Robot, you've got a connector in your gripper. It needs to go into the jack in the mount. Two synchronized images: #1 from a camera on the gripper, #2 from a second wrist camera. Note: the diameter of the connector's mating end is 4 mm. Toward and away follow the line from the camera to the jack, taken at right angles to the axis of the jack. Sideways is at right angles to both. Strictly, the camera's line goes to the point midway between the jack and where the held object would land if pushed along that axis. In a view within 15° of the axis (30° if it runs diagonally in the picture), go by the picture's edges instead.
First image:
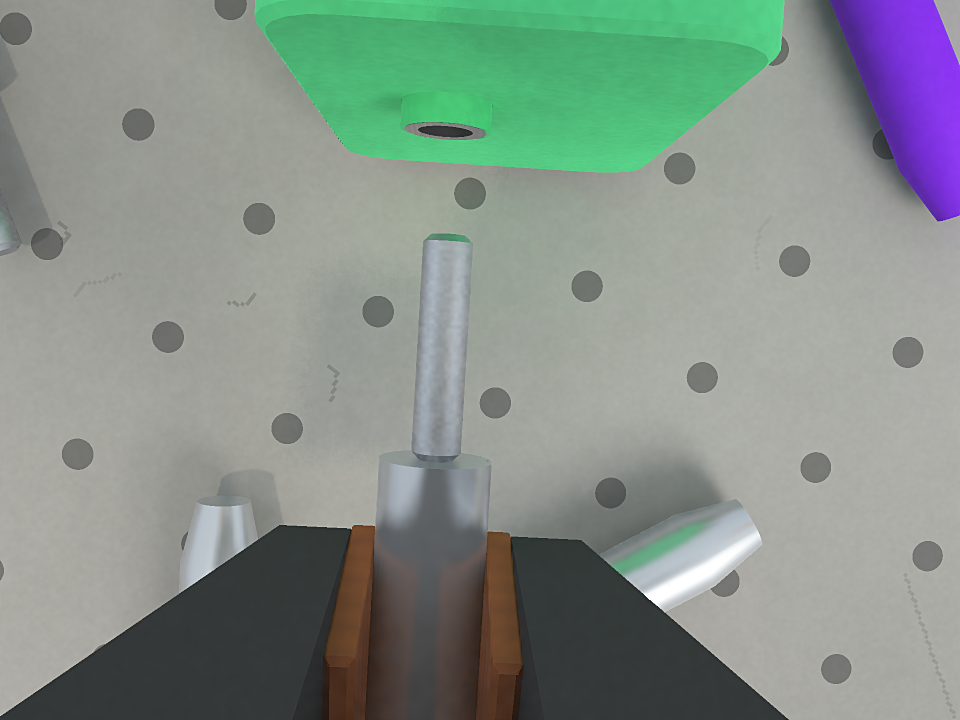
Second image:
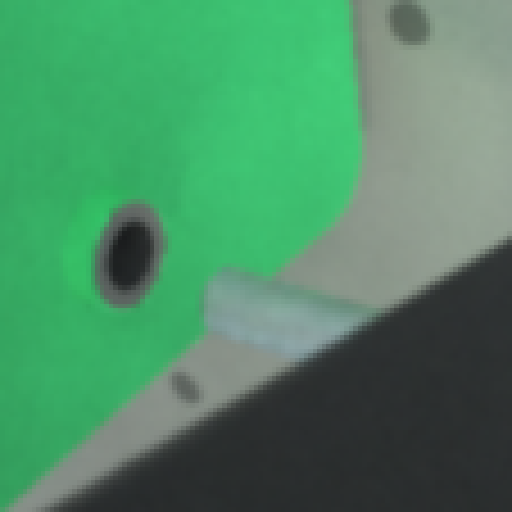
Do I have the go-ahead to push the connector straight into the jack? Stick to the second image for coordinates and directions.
No. Move the connector 0.8 mm up in the image and 2.2 mm away from the camera. Then guide it straight in.
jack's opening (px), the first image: [445, 131]
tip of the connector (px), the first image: [448, 235]
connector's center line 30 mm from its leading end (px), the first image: [427, 605]
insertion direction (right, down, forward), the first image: [0.06, -1.00, -0.05]
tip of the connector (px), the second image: [216, 297]
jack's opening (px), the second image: [129, 255]
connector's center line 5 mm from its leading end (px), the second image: [286, 319]
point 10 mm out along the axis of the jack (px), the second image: [259, 296]
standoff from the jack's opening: 8.6 mm
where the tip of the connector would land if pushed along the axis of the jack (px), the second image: [104, 261]
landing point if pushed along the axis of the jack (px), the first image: [454, 125]
